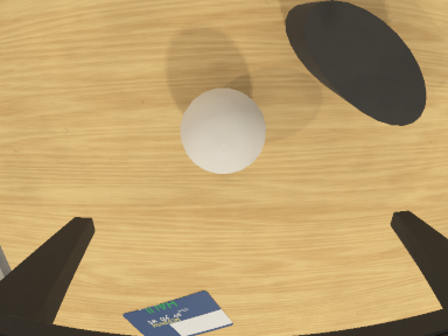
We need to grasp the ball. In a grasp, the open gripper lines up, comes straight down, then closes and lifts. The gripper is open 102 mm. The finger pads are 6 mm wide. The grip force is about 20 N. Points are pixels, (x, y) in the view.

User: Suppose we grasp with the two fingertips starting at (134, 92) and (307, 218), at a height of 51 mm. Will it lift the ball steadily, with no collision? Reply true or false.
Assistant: false
